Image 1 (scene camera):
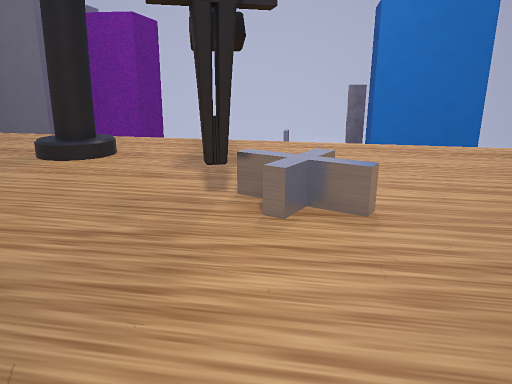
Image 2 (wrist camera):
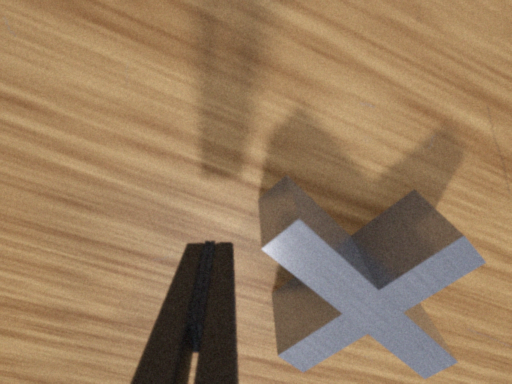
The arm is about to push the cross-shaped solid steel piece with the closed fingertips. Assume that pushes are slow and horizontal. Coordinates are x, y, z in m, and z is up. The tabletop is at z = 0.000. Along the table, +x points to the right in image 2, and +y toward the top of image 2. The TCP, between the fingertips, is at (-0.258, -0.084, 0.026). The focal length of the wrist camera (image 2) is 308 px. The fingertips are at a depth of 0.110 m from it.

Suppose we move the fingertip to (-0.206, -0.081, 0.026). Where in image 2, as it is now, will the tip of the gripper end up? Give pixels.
(359, 244)

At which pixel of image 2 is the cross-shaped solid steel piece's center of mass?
(358, 281)

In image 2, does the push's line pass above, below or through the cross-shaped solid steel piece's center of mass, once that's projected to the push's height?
Above it

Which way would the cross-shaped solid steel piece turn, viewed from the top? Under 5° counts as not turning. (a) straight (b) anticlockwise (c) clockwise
c

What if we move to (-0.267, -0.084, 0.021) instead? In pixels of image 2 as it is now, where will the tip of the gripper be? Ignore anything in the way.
(188, 244)
